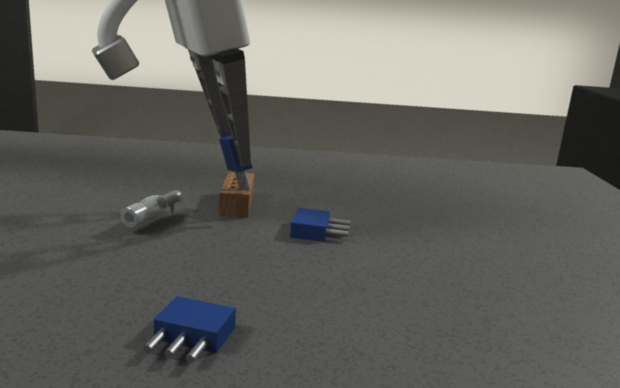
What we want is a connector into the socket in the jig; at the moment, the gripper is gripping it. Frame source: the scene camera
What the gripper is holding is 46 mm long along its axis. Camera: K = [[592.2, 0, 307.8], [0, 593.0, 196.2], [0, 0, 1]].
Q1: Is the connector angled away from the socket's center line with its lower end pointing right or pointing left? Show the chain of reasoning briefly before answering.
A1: Lower end at [245, 189]
30 mm back along its center line: [235, 155]
If it were straight, that would be at [246, 155]
The difference has a component of 10.9 px left
At about 1.2 px/mm, that's 10.9 / 1.2 = 9.1 mm
Its upper end leans asin(9.1 / 30) = 18° that way, so its lower end points right
Answer: Right
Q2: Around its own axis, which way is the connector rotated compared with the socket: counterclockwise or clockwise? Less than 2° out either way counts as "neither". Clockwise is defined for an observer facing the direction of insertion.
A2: Counterclockwise
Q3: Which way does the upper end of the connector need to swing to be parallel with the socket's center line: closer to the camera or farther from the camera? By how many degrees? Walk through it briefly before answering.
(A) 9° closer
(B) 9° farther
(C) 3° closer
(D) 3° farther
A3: If it were straight, the connector would be seen about 72° from end-on
It's seen about 81° from end-on
Its upper end leans 81 - 72 = 9° farther from the camera, so its lower end points closer to the camera
Answer: A
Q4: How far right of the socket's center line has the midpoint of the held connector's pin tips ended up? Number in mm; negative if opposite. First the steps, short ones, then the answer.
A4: Lower end at [245, 189], socket at [233, 182]
Gap along the axis ≈ 3.7 mm
Pushed straight in, it lands at [245, 193]
Its miss has a component of 12.0 px right
Scale that way ≈ 1.15 px/mm
Offset = 12.0 / 1.15 = 10.4 mm
Answer: 10.4
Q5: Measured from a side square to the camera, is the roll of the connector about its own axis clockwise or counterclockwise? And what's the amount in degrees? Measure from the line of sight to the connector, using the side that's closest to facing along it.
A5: 12° counterclockwise
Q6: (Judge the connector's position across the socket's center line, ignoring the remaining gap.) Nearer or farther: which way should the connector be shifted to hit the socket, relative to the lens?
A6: Farther
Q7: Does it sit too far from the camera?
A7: No.
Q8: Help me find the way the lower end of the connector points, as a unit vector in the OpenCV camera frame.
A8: [0.25, 0.95, 0.19]
